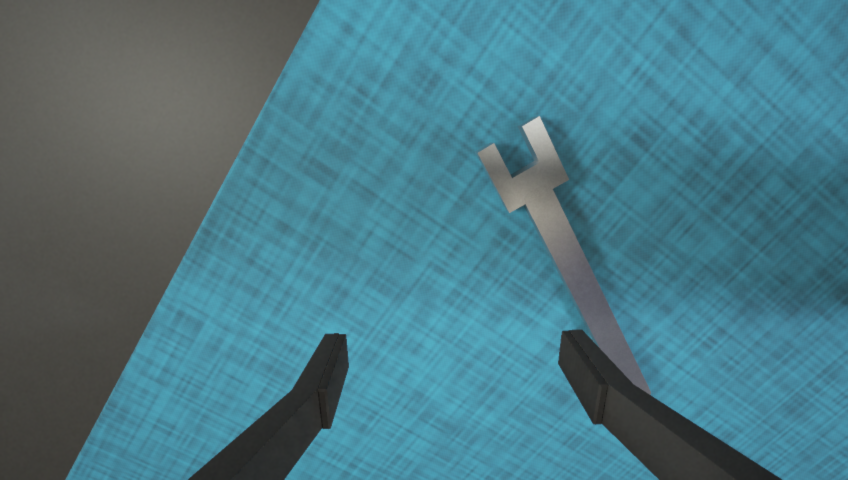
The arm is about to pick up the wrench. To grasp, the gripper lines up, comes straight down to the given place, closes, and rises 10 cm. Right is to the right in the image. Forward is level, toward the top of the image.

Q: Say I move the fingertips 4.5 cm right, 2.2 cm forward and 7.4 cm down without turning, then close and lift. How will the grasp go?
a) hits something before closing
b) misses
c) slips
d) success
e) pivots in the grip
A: d

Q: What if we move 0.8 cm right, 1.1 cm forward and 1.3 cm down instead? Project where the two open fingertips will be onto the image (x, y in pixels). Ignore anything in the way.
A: (375, 299) and (570, 297)

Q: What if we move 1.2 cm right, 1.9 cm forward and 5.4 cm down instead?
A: (395, 241) and (547, 239)

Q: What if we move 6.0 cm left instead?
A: (158, 351) and (371, 348)

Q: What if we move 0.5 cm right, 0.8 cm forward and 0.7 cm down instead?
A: (366, 316) and (570, 313)
